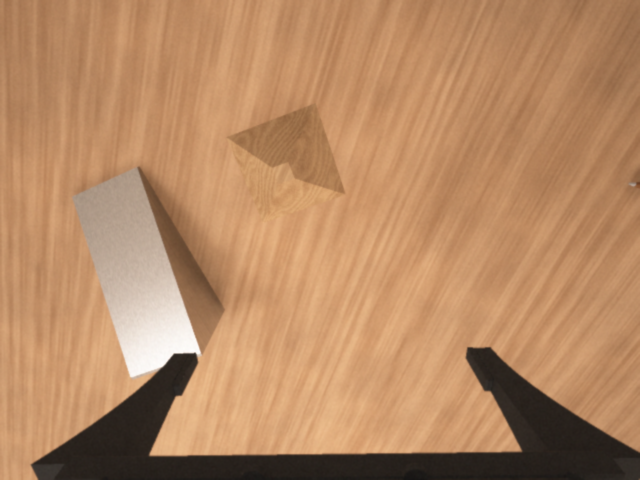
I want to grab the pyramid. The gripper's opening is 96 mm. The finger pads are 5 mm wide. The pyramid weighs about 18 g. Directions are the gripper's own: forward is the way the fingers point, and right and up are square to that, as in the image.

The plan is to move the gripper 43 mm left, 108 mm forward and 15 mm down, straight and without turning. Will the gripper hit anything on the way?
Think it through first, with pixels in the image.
Path of the gripper's tip: (330, 354) to (264, 266)
Height above the table: 109 mm to 1 mm
After 88 mm, a finger hits the steel wedge at (178, 289).
Answer: Yes

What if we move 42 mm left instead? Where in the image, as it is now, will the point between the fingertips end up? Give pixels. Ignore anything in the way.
(213, 356)

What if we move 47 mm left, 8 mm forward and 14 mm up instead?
(203, 311)

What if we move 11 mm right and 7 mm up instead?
(361, 338)
